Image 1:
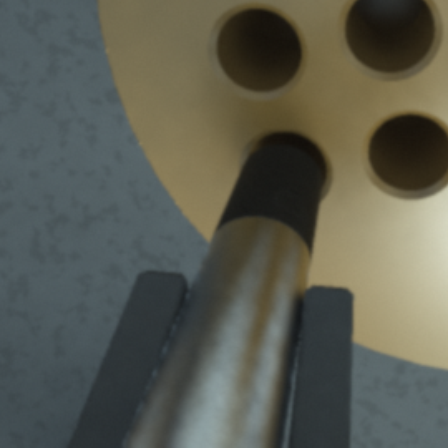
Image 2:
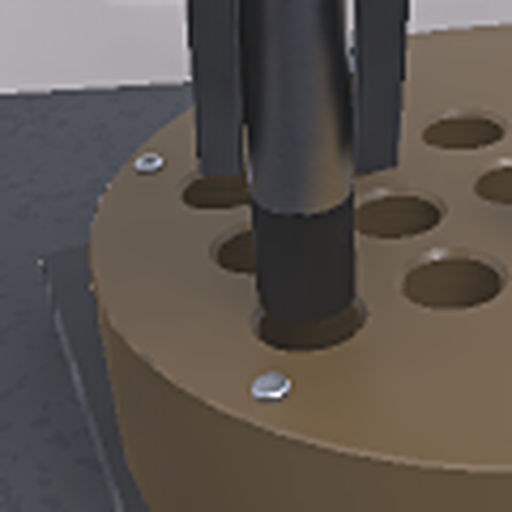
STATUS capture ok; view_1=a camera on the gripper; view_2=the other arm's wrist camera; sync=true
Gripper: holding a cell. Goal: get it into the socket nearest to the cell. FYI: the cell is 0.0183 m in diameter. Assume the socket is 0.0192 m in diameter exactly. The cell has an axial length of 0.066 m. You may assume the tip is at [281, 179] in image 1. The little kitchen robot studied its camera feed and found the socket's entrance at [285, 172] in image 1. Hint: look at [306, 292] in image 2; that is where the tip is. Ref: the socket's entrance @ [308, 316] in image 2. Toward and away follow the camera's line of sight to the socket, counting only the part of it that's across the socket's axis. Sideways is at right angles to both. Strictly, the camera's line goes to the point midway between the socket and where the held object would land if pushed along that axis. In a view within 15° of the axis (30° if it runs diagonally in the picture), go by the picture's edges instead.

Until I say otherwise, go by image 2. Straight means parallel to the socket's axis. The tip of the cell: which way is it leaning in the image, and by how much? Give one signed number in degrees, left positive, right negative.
2°
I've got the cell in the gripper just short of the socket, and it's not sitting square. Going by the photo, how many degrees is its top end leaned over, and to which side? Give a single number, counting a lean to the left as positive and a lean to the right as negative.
-2°
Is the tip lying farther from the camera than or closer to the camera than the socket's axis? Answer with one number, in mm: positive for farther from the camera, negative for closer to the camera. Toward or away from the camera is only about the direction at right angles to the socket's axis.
0.9
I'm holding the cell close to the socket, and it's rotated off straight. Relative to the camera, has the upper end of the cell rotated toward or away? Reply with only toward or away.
toward
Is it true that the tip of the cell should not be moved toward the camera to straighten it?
No
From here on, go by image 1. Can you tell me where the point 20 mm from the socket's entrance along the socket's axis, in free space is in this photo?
[264, 224]
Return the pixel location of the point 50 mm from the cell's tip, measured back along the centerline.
[214, 415]
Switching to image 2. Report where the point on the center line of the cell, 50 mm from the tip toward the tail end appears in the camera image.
[294, 52]
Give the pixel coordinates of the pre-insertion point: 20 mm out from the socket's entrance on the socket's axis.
[298, 223]
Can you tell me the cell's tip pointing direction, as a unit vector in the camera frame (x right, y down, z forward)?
[0.01, 0.86, 0.51]
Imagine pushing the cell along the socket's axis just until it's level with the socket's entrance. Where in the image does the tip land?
[309, 314]
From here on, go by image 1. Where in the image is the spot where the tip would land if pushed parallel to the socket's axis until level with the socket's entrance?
[286, 169]
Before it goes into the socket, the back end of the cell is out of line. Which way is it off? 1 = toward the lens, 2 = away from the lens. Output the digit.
2
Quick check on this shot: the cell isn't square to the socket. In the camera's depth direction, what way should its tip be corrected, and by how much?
Away from the camera, 4°
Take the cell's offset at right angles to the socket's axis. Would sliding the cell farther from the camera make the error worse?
No
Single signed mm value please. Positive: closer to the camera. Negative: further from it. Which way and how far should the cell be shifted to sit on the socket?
-0.8
